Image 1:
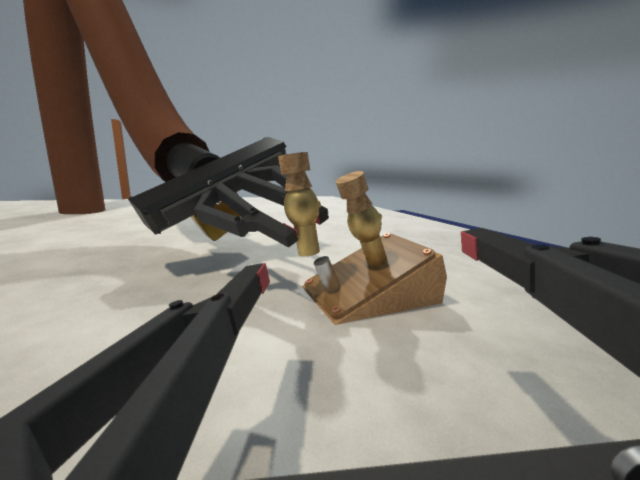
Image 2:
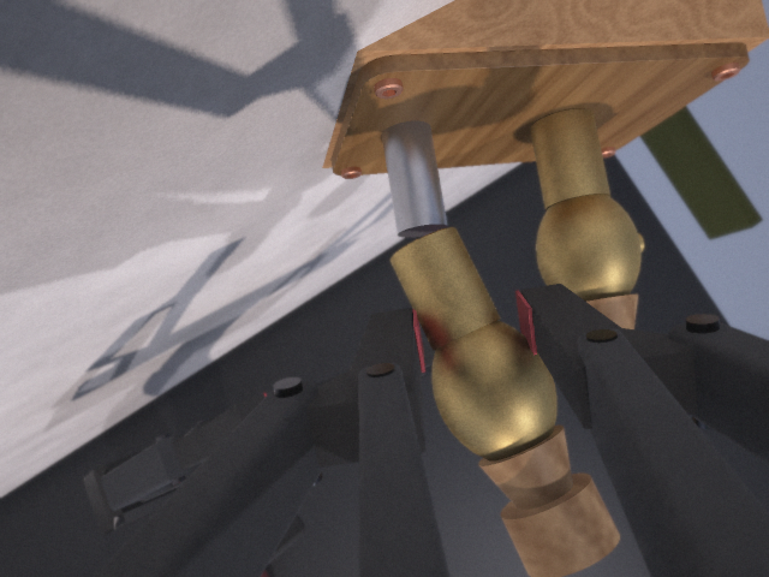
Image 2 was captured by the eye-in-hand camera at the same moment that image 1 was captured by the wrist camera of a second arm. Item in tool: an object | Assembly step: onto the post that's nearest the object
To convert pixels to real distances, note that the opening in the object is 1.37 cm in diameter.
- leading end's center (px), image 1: (309, 253)
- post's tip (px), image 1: (321, 260)
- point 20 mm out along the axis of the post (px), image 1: (311, 238)
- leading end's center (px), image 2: (422, 244)
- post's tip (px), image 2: (422, 230)
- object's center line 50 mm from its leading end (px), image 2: (521, 446)
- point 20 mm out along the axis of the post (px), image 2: (435, 310)
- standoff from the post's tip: 5.4 mm
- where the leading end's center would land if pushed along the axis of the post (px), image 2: (418, 221)
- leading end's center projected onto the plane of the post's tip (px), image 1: (311, 258)
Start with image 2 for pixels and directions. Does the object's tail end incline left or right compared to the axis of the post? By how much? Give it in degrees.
right, 16 degrees
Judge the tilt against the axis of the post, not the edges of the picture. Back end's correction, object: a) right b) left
b
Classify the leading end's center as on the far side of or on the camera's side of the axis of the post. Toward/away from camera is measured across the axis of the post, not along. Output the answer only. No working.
camera's side
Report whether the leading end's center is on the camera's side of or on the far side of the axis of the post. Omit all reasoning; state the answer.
camera's side
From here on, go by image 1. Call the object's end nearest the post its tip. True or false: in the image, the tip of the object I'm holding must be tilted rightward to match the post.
True
